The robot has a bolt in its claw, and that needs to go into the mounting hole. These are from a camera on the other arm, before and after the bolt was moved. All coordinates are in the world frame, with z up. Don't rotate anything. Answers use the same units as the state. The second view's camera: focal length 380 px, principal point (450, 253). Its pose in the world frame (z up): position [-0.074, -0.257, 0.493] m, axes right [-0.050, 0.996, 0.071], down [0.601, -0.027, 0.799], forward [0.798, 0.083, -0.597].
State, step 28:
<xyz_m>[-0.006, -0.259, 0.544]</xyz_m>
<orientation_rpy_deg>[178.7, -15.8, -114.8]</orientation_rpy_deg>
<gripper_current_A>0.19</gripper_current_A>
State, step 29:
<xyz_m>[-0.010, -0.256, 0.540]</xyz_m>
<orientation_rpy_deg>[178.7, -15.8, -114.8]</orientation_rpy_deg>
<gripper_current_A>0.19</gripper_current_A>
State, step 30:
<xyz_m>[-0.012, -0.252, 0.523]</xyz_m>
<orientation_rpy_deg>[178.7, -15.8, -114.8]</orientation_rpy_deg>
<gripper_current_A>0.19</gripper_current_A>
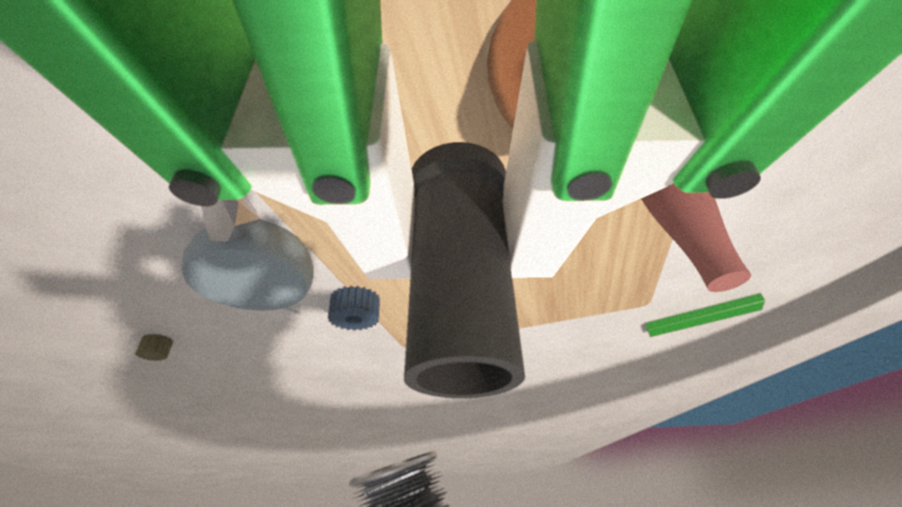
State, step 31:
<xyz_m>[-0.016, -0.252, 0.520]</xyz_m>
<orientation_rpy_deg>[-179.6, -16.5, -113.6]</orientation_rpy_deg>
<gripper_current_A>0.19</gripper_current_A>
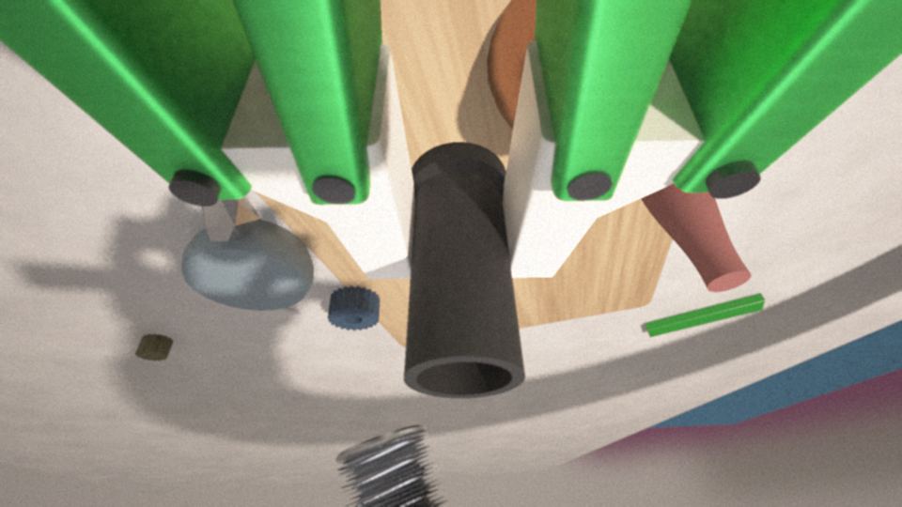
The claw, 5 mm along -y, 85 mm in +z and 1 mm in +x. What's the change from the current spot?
[0.001, -0.005, 0.085]
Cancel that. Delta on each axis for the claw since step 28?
[-0.010, 0.007, -0.024]
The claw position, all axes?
[-0.016, -0.252, 0.520]
